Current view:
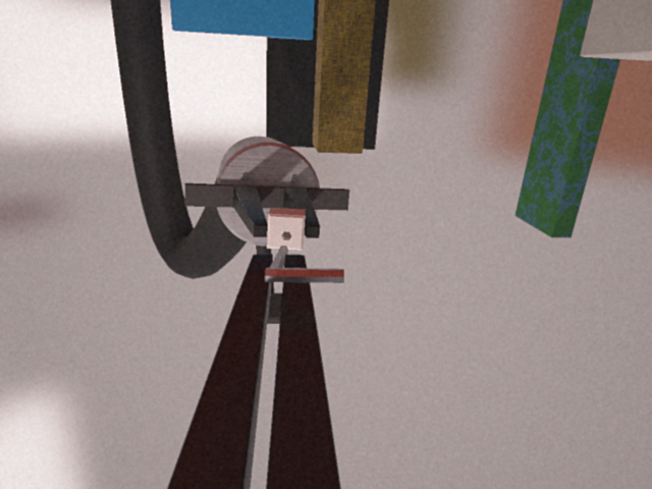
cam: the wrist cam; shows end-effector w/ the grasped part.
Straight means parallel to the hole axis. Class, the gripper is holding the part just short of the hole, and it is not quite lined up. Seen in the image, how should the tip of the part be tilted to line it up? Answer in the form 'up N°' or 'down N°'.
up 9°
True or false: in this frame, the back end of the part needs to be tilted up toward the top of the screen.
False
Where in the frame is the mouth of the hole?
(286,236)
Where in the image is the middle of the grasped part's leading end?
(283,249)
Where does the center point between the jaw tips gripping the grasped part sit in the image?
(279,260)
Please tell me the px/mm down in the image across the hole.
2.0
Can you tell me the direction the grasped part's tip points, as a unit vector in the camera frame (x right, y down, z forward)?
[-0.02, -0.12, 0.99]
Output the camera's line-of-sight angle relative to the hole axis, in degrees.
15
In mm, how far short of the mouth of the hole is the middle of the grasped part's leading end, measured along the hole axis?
Can't tell exactly when looking along the axis: roughly 5 to 27 mm. A look from the side would help.
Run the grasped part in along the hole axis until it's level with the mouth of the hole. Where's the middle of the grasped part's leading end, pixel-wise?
(286,236)
